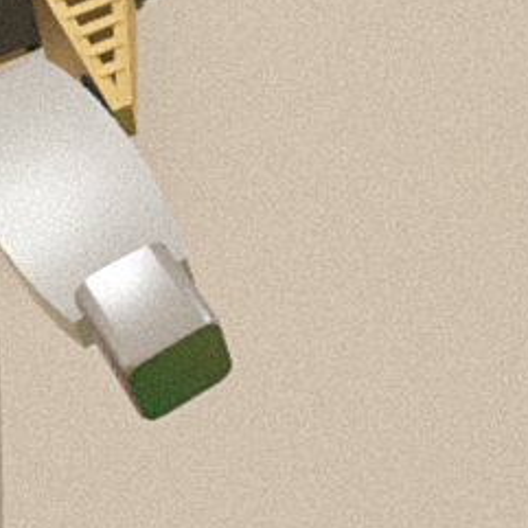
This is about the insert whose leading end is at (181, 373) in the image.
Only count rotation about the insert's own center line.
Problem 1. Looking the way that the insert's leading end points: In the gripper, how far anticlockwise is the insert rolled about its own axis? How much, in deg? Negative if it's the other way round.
-7

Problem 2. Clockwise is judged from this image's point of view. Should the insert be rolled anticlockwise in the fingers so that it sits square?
No

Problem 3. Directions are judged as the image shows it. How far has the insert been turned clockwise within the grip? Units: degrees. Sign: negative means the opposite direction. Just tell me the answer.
-7

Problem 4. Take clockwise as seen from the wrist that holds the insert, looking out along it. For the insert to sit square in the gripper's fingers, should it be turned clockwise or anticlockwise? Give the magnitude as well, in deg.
7° anticlockwise
